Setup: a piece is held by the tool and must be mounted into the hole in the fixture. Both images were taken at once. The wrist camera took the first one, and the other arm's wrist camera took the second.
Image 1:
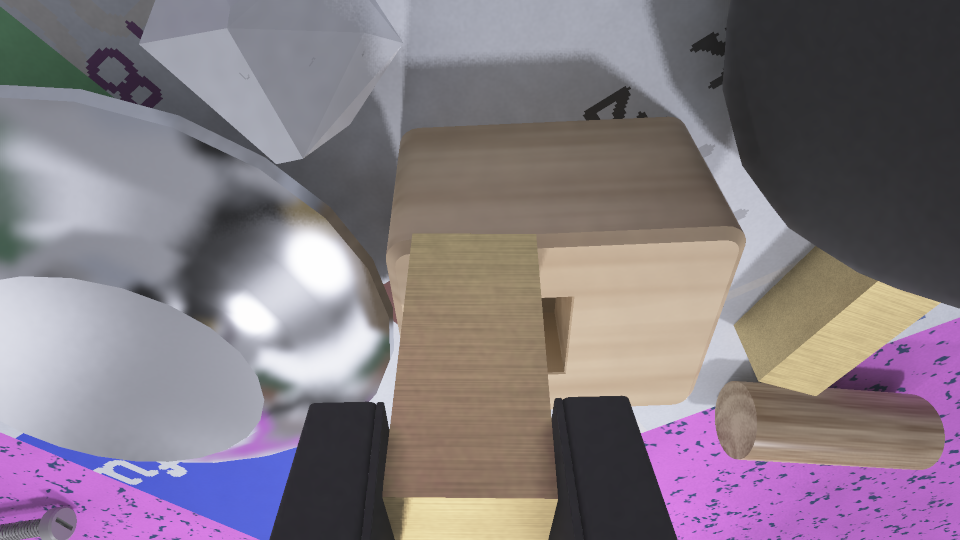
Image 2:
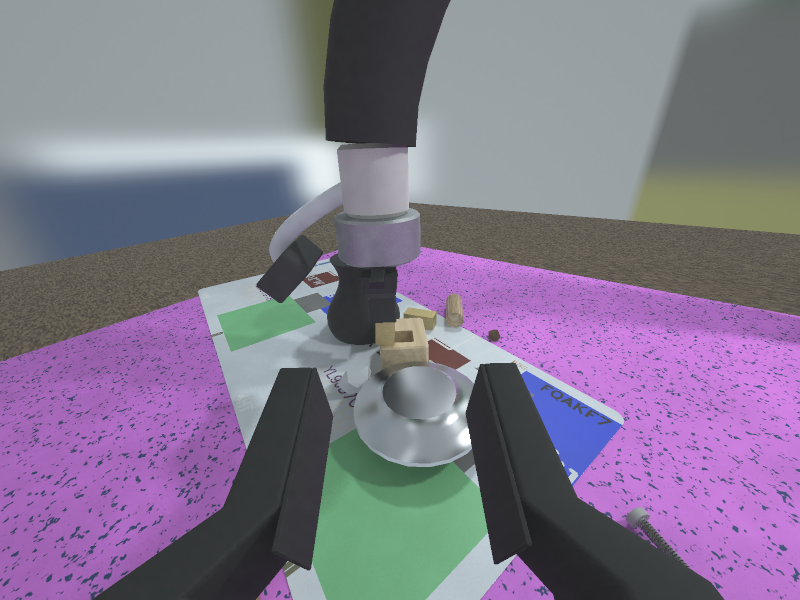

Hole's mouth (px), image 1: (510, 340)
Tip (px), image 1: (474, 275)
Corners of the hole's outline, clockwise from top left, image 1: (448, 302), (572, 297), (564, 373), (455, 377)
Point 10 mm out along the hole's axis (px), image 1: (514, 390)
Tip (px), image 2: (385, 339)
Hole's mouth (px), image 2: (402, 336)
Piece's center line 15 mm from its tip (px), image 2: (385, 325)
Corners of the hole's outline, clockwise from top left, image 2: (392, 331), (412, 330), (413, 341), (392, 342)
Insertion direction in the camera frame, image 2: [0.04, 0.89, 0.45]
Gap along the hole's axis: 1.1 mm
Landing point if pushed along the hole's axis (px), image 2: (385, 340)
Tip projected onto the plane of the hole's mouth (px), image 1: (474, 269)
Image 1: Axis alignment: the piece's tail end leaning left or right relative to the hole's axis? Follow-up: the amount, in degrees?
Left, 2 deg
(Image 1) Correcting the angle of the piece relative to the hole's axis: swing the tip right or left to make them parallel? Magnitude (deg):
Left, 2 deg
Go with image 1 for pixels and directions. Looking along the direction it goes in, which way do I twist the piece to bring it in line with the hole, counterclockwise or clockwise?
Twist it 2° counterclockwise.
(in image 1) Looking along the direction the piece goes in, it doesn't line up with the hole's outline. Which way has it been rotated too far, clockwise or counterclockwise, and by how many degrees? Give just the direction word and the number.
clockwise 2
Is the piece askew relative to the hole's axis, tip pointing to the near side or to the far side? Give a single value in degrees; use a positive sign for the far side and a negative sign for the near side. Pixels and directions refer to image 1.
-4
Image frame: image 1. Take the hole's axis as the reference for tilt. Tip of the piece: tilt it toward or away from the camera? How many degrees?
Away, 4°
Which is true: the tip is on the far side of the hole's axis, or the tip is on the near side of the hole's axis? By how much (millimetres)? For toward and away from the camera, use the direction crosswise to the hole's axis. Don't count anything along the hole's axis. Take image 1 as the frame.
Near side, 16.6 mm
